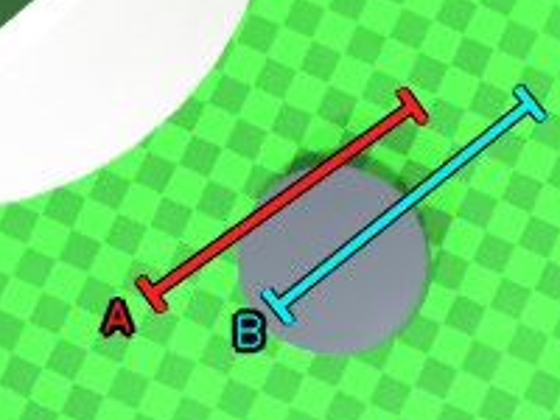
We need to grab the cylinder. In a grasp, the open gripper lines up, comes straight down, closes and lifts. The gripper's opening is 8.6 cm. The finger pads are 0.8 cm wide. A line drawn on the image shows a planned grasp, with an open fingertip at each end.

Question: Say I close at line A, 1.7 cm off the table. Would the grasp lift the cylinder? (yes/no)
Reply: no
